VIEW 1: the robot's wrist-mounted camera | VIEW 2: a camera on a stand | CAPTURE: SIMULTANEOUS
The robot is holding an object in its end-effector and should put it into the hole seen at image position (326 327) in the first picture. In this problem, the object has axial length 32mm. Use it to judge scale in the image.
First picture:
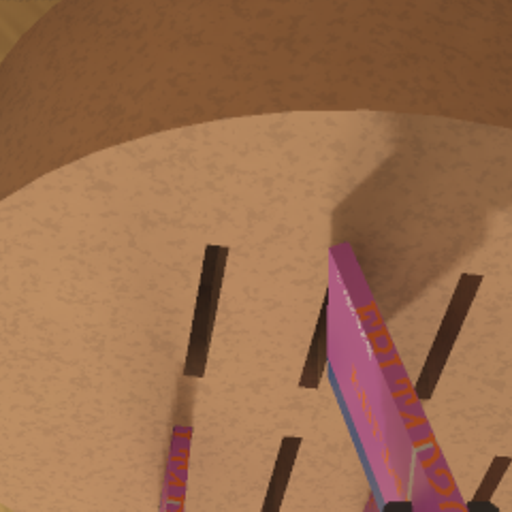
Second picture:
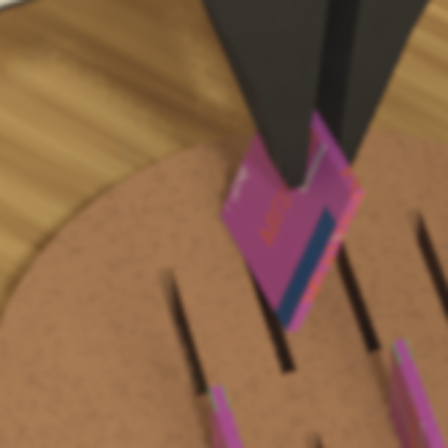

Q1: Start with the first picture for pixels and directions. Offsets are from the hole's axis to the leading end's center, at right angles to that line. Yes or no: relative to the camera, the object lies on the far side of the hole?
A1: No
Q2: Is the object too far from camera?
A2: No
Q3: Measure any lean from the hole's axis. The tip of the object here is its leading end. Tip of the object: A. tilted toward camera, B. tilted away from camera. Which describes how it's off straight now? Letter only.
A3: A
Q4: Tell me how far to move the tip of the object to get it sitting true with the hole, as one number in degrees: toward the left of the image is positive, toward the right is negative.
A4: -20°
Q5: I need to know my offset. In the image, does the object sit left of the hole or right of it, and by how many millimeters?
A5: Right of it, 1 mm
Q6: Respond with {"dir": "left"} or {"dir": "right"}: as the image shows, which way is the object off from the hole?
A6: {"dir": "right"}
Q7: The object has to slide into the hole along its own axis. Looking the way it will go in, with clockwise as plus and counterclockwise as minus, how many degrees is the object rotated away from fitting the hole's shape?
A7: -10°
